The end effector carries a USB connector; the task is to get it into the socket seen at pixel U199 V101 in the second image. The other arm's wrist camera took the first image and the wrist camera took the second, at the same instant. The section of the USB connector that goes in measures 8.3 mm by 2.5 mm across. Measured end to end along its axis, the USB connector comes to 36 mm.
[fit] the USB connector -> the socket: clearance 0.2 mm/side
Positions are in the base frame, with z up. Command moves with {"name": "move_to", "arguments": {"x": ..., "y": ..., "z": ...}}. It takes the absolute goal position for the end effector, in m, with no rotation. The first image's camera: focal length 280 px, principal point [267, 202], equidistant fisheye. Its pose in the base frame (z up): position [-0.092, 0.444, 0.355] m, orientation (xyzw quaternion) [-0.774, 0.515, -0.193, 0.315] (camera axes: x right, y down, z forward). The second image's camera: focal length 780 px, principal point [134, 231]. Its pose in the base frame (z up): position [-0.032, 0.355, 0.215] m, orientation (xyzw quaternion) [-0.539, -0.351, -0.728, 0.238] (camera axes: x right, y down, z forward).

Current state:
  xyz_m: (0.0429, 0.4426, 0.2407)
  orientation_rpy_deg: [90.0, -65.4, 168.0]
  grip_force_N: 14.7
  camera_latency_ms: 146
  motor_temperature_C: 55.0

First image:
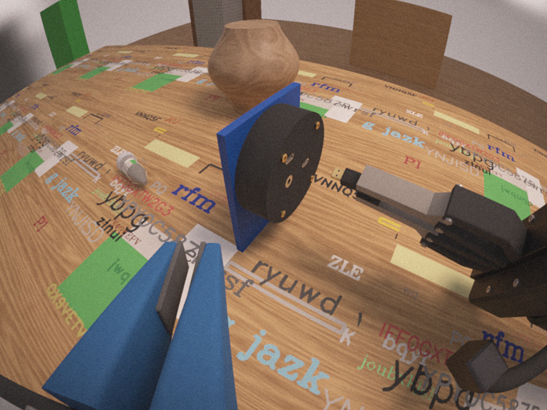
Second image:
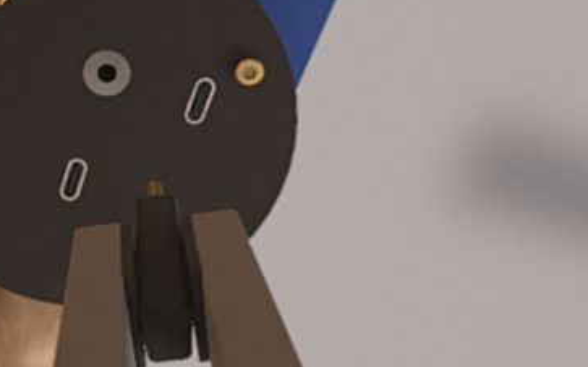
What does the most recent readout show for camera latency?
146 ms
